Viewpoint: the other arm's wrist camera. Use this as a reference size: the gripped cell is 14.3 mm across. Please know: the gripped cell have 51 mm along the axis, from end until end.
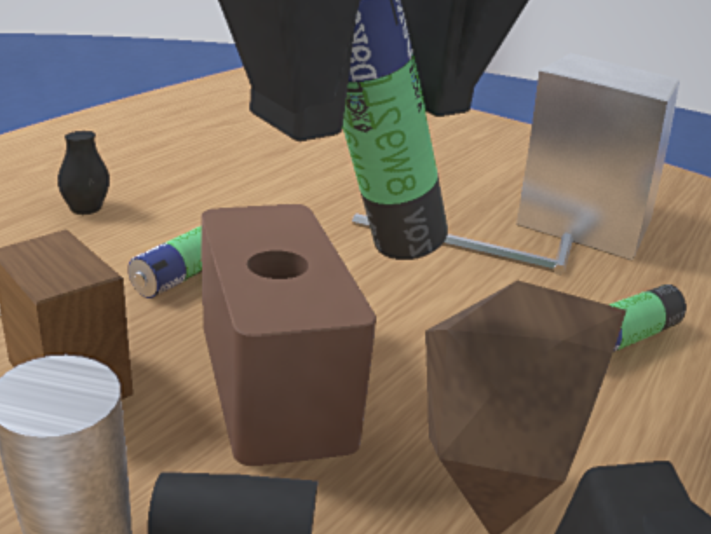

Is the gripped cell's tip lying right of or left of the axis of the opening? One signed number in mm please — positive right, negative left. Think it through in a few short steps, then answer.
Leading end at (411,236), opening at (277,264)
Gap along the axis ≈ 26.1 mm
Pushed straight in, it lands at (396,352)
Its miss has a component of 124.4 px right
Scale that way ≈ 4.46 px/mm
Offset = 124.4 / 4.46 = 27.9 mm
Final answer: 27.9
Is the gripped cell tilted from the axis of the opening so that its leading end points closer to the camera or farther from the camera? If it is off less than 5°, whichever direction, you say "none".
farther
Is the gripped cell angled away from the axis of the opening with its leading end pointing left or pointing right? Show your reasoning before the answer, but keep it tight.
Leading end at (411,236)
30 mm back along its center line: (378,97)
If it were straight, that would be at (426,79)
The difference has a component of 50.1 px left
At about 5.89 px/mm, that's 50.1 / 5.89 = 8.5 mm
Its upper end leans asin(8.5 / 30) = 16° that way, so its leading end points right
Final answer: right
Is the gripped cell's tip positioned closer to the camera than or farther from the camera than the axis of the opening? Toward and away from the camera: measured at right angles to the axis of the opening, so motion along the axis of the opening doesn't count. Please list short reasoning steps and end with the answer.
Leading end at (411,236), opening at (277,264)
Gap along the axis ≈ 26.1 mm
Pushed straight in, it lands at (396,352)
Its miss has a component of 78.0 px closer to the camera
Scale that way ≈ 2.26 px/mm
Offset = 78.0 / 2.26 = 34.5 mm
Final answer: closer
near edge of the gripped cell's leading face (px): (414,260)
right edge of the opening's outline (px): (308,266)
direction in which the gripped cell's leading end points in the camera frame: [0.32, 0.72, 0.61]
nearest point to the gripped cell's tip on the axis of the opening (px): (280,163)
